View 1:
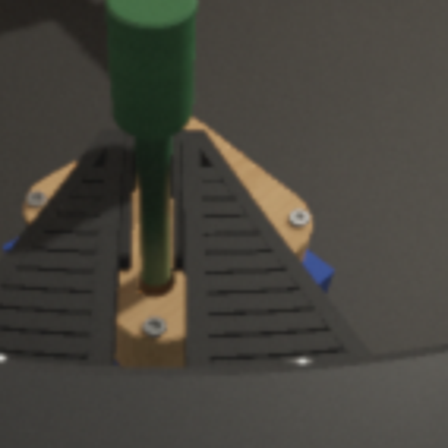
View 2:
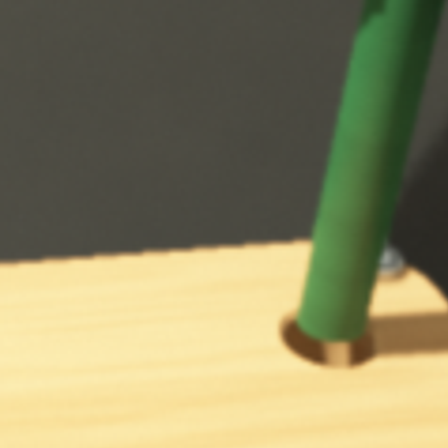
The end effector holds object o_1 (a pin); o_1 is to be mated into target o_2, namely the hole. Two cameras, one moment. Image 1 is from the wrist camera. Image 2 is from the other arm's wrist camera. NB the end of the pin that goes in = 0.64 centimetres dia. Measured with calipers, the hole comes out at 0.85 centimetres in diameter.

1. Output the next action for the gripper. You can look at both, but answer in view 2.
It's lined up and straight, so slide it straight in.
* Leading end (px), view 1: [155, 273]
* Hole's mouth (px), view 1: [154, 280]
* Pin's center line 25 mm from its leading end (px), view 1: [154, 208]
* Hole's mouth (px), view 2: [330, 336]
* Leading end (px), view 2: [331, 321]
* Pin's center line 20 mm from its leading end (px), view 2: [374, 132]
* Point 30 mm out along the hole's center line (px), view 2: [397, 47]
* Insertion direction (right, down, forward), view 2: [-0.06, 0.73, 0.68]
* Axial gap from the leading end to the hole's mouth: 2 mm
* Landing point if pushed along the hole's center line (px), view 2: [327, 338]
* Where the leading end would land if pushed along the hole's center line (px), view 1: [155, 278]
